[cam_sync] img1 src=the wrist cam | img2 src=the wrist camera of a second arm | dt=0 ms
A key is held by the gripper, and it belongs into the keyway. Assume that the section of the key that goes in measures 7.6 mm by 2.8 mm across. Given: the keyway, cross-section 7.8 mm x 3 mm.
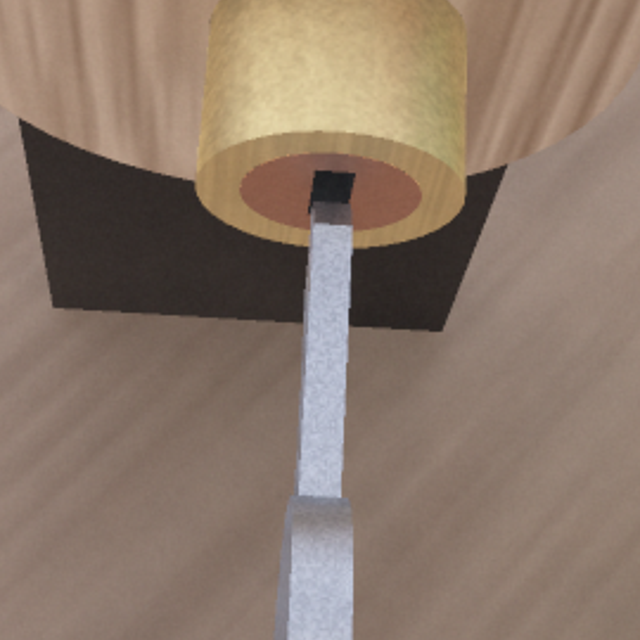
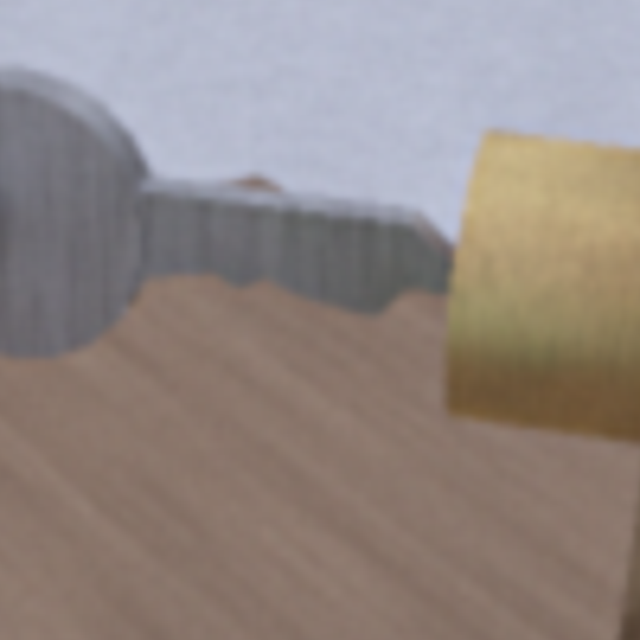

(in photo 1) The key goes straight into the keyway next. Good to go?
Yes. It's lined up and straight, so slide it straight in.
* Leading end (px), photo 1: (330, 209)
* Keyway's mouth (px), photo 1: (331, 193)
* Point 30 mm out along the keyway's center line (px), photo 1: (309, 604)
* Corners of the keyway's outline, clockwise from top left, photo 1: (314, 169), (355, 172), (346, 217), (307, 214)
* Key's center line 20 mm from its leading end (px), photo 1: (317, 473)
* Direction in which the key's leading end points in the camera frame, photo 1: [0.00, -0.88, 0.48]
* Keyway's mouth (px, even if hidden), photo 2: (471, 273)
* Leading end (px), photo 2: (454, 271)
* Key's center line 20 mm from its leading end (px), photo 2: (177, 235)
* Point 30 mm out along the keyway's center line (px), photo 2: (63, 221)
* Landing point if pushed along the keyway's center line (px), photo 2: (471, 274)
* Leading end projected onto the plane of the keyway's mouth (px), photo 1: (331, 193)
